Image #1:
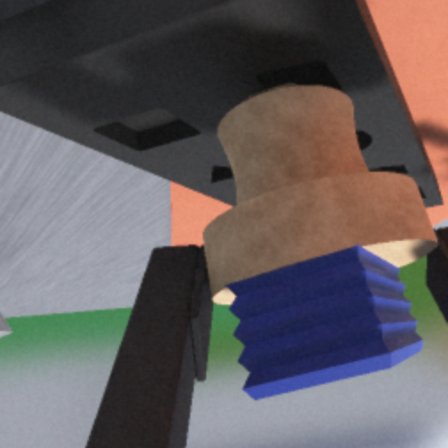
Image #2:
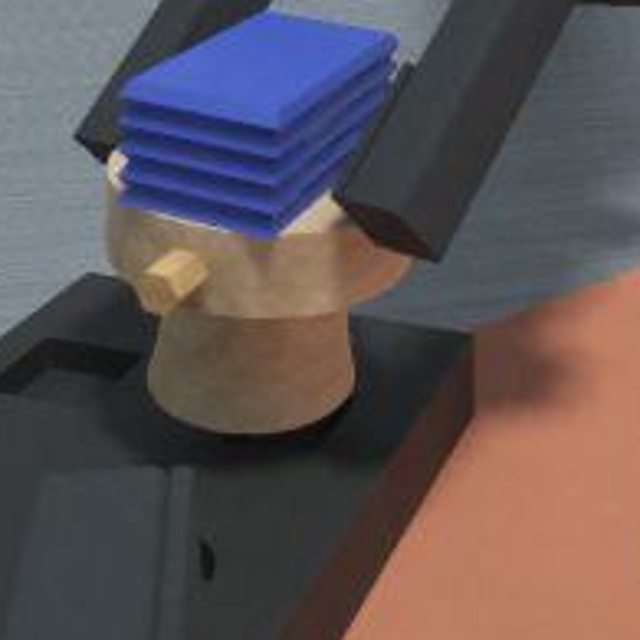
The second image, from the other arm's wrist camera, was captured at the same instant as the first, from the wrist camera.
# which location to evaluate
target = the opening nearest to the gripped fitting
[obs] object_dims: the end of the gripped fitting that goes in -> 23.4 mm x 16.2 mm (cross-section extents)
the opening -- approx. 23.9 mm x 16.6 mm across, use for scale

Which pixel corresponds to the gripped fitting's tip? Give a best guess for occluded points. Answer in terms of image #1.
[280, 101]

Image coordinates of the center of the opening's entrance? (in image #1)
[302, 85]

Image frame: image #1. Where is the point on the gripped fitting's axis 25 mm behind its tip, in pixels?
[305, 193]

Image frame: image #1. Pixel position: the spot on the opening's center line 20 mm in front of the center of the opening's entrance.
[316, 161]

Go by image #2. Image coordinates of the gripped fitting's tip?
[250, 406]

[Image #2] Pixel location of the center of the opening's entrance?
[292, 415]

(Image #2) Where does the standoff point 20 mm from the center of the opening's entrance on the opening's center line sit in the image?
[289, 307]

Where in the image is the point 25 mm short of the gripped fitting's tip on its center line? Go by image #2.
[257, 272]

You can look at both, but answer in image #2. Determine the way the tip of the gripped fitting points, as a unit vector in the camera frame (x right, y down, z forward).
[-0.06, 0.95, 0.31]

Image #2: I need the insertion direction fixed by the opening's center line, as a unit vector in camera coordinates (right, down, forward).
[0.03, 0.96, 0.28]

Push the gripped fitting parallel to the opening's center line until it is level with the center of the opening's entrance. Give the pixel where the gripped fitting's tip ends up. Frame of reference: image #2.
[250, 414]

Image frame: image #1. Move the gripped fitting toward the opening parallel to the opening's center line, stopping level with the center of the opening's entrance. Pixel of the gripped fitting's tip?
[280, 96]

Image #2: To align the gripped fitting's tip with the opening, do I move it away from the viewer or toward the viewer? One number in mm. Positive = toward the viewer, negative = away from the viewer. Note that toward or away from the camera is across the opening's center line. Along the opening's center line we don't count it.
0.9

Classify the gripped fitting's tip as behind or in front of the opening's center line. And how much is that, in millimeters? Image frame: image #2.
0.9 mm behind

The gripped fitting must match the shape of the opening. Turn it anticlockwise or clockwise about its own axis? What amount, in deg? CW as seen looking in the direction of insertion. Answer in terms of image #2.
1° anticlockwise

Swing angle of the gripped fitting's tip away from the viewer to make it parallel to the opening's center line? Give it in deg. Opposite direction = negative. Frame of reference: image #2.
-2

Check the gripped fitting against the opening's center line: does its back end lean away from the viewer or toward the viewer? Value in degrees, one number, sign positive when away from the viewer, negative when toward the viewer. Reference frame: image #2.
-2
